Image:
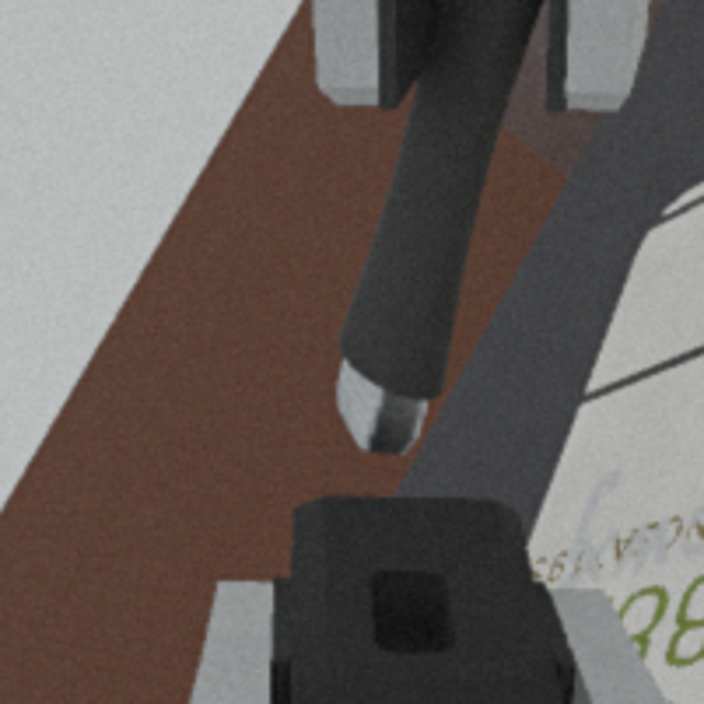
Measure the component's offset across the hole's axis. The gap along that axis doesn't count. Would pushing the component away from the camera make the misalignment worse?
Yes

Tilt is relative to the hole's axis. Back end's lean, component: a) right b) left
a

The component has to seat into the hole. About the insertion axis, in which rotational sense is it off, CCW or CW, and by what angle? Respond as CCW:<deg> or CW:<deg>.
CCW:11

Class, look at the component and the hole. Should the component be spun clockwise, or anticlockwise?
clockwise

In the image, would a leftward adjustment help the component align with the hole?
No

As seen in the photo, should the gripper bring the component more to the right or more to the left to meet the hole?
It should bring it more to the right.

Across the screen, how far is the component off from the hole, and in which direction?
3.7 mm to the left

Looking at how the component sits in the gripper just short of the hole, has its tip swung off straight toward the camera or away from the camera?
Its tip has swung 3° toward the camera.
